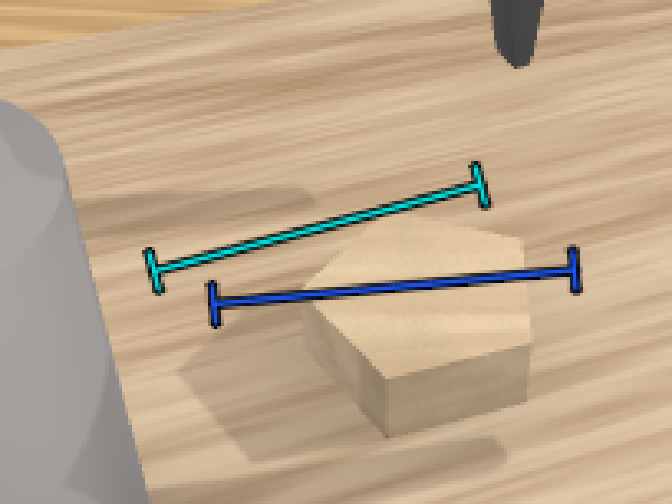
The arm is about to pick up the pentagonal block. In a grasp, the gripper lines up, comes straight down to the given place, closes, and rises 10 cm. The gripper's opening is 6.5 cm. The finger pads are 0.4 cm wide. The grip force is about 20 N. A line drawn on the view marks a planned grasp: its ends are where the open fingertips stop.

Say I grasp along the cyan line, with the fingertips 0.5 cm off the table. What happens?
The fingers miss it, and close on air.
